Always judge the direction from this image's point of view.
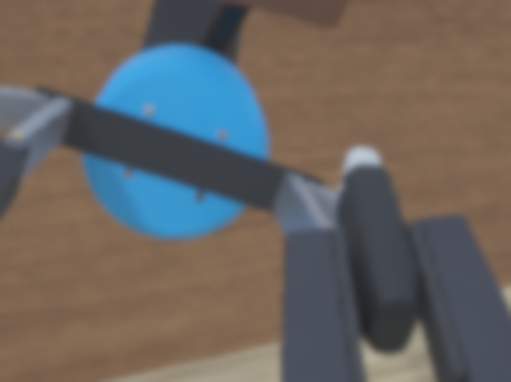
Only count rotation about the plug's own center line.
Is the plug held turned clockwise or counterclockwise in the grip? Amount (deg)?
Clockwise, 18°
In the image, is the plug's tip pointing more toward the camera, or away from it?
Away
